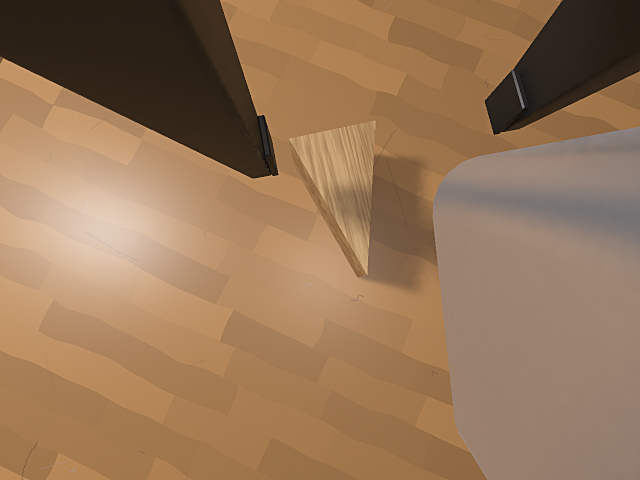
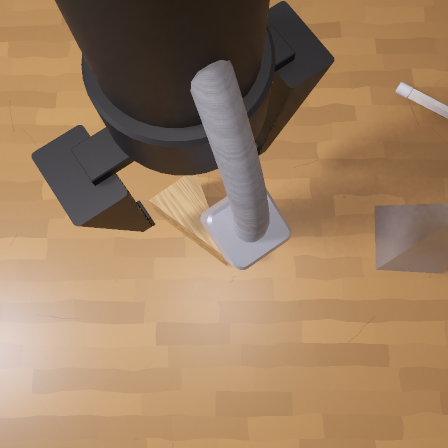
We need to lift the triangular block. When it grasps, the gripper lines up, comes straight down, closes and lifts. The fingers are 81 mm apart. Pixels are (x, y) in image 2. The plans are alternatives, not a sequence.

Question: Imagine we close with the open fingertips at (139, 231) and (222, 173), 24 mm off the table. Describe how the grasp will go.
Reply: It's held firmly, and lifts cleanly.

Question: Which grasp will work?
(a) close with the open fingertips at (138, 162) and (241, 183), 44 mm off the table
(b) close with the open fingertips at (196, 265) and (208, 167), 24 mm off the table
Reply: (b)

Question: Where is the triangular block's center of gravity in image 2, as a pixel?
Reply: (192, 215)
